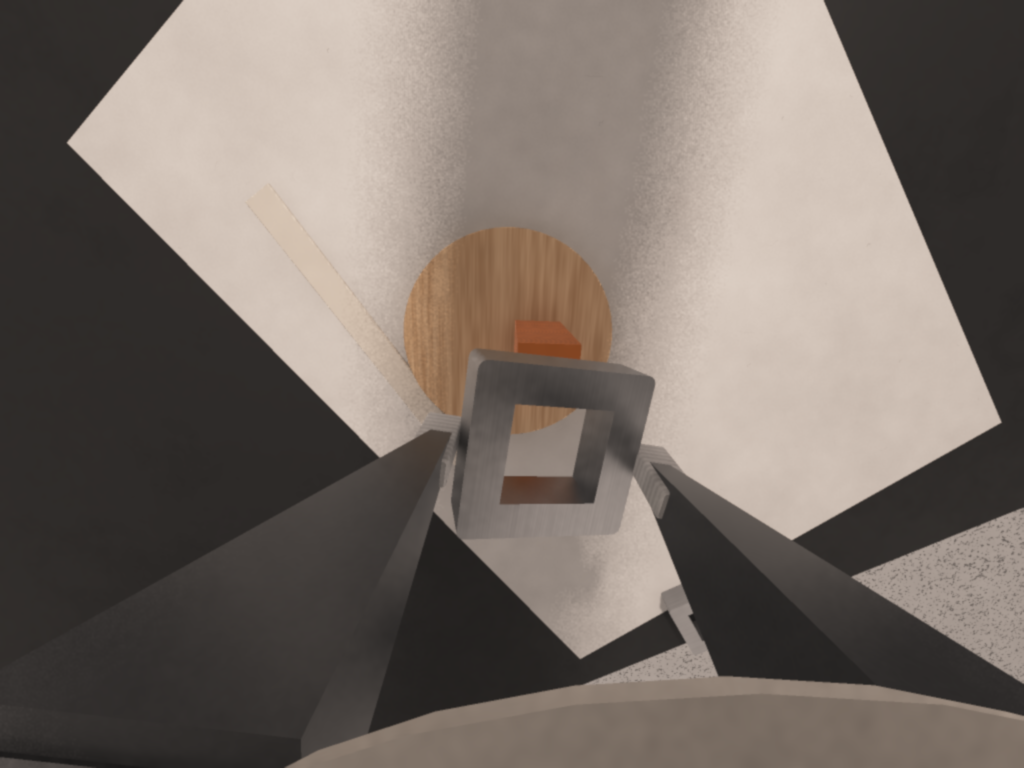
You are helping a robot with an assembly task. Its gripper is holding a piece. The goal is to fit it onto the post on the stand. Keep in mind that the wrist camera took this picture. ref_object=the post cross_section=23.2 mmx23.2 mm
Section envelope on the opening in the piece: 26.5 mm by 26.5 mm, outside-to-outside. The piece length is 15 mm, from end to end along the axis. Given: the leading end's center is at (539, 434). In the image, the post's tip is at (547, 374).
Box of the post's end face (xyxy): [515, 342, 581, 404]
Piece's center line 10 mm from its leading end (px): (551, 449)
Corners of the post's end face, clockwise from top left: (517, 342), (581, 344), (576, 404), (515, 403)
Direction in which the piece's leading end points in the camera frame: [-0.25, -0.26, 0.93]
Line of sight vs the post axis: 17°
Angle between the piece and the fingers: 15°
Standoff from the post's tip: 35 mm
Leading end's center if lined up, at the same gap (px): (559, 408)
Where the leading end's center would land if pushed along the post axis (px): (532, 395)
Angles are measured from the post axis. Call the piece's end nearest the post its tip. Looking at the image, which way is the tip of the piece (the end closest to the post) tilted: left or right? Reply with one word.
left
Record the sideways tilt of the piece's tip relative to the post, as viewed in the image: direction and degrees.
Left, 14°
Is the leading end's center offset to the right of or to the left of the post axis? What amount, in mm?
8 mm left
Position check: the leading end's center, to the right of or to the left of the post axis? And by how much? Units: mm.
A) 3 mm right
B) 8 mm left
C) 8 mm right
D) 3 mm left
B
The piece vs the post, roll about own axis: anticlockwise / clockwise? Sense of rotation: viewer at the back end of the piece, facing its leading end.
Clockwise
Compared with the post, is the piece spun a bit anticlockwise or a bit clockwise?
clockwise
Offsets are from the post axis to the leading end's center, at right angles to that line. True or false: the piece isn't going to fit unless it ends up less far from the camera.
True
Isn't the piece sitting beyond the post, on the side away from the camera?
Yes
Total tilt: 14°
